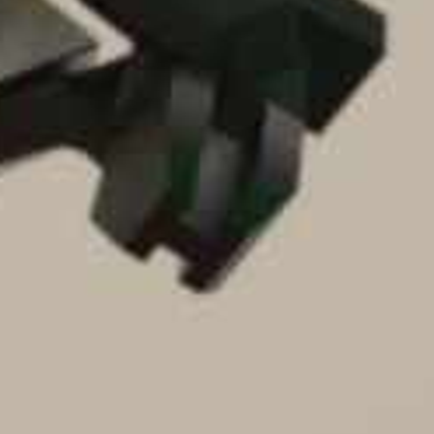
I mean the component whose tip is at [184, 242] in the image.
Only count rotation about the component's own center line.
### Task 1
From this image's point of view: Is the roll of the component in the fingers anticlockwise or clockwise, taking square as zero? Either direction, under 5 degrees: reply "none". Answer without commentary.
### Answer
clockwise

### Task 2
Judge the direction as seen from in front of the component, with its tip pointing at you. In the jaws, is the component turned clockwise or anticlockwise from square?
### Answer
clockwise

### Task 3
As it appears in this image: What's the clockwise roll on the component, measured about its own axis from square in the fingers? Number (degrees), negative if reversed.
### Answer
20
